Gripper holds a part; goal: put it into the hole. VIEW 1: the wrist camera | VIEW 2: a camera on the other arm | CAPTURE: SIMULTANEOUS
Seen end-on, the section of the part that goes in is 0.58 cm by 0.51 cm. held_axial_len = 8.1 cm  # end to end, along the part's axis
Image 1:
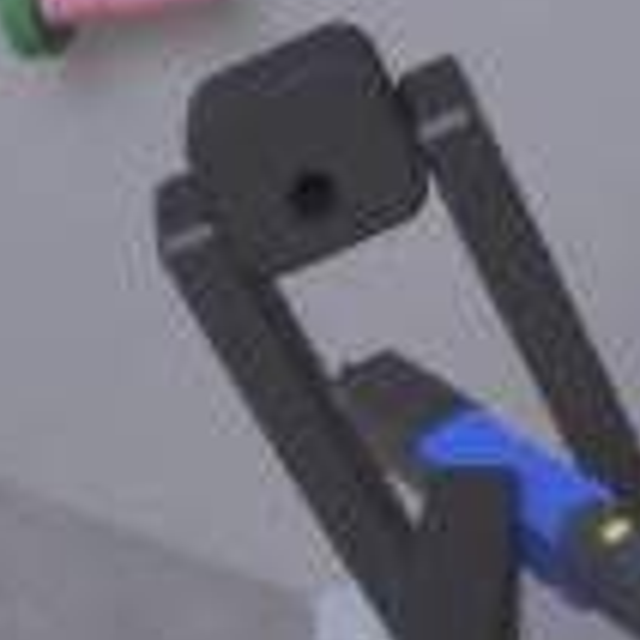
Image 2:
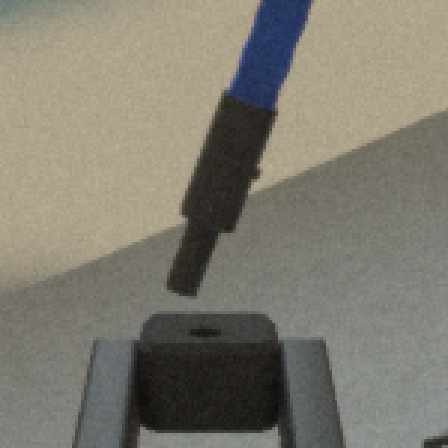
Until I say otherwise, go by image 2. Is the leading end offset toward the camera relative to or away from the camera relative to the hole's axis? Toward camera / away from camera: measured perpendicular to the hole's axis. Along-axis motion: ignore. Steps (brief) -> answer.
Image 2: leading end at (180, 290), hole at (205, 332)
Image 1: leading end at (354, 383), hole at (314, 198)
Let g be the gap along the axis, d the offset away from image 2's camera, and s the offset to the right in image 2
s ≈ -4.1 mm
In image 2 it looks 6.6 mm out along the axis: 0.95 g + 0.31 d = 6.6
In image 1 it looks 20.9 mm out along the axis: 0.31 g - 0.87 d - 0.38 s = 20.9
Solving: g = 12.7 mm, d = -17.7 mm
=> toward
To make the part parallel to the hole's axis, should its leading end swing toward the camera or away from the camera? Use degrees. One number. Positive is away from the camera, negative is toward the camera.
-1
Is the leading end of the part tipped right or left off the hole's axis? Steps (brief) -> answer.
Leading end at (180, 290)
30 mm back along its center line: (246, 109)
If it were straight, that would be at (179, 97)
The difference has a component of 67.1 px right
At about 6.63 px/mm, that's 67.1 / 6.63 = 10.1 mm
Its tail end leans asin(10.1 / 30) = 20° that way, so its leading end points left
=> left
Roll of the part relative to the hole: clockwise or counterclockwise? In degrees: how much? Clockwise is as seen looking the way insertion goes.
Unclear from this view: somewhere between 20° clockwise and 9° counterclockwise. A closer look or another angle would help.
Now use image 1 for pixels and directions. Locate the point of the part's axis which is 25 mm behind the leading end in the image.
(439, 444)
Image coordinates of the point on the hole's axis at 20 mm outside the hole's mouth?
(317, 257)
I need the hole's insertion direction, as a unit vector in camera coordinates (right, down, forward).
[-0.17, -0.22, 0.96]
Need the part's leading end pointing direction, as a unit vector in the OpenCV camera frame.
[-0.47, -0.08, 0.88]
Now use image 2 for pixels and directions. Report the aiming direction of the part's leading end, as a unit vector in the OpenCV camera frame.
[-0.34, 0.94, 0.08]
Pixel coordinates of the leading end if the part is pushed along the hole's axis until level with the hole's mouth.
(181, 366)
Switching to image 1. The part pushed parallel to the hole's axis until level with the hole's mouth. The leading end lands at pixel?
(350, 341)
